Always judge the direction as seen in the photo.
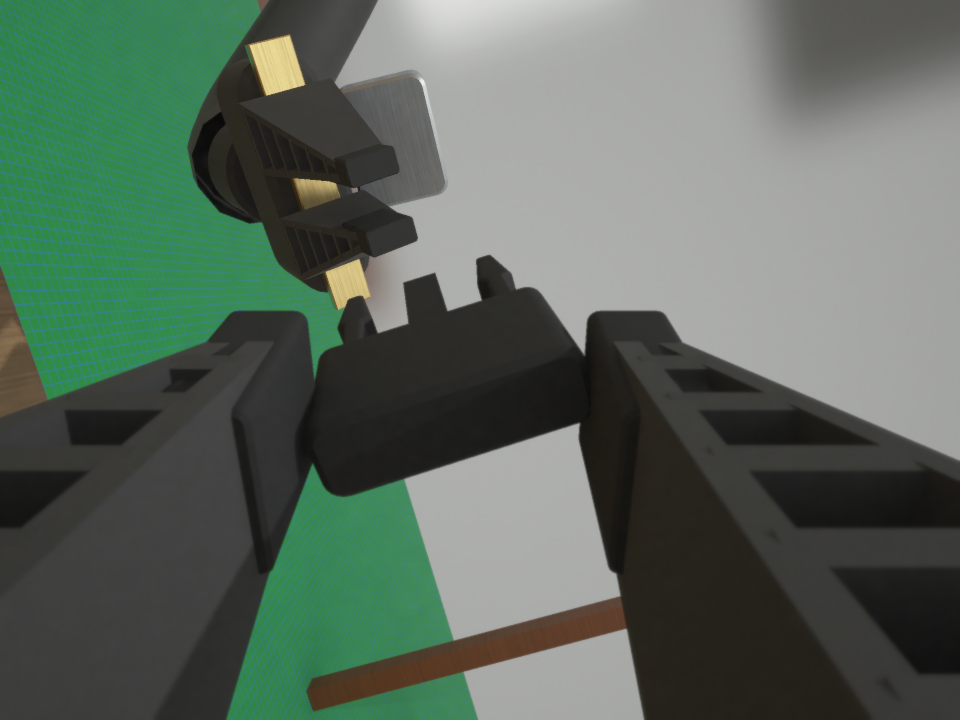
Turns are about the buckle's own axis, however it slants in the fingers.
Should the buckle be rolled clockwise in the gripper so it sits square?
Yes
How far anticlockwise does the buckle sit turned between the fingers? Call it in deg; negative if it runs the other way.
16
